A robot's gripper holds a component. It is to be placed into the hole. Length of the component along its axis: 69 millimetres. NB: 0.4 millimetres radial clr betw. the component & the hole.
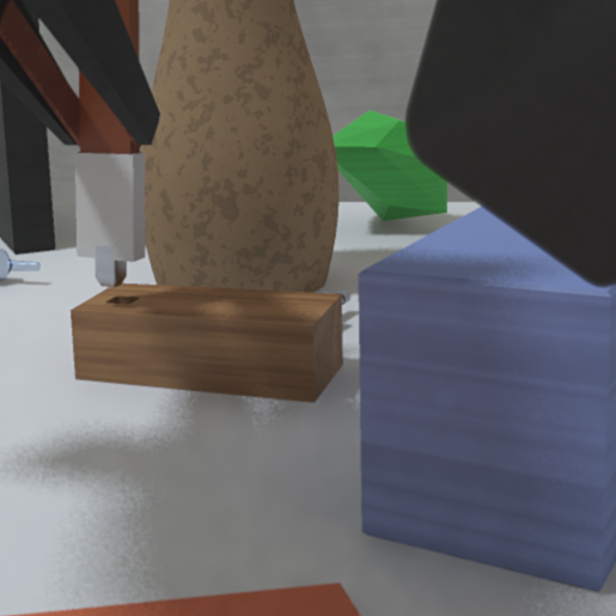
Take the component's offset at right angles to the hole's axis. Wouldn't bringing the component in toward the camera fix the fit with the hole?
No
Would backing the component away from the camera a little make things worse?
No
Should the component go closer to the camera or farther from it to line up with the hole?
Farther
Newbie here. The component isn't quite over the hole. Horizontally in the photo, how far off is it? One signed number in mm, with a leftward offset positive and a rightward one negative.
+2.5 mm
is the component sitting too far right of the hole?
no
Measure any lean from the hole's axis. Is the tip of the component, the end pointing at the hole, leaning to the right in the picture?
No
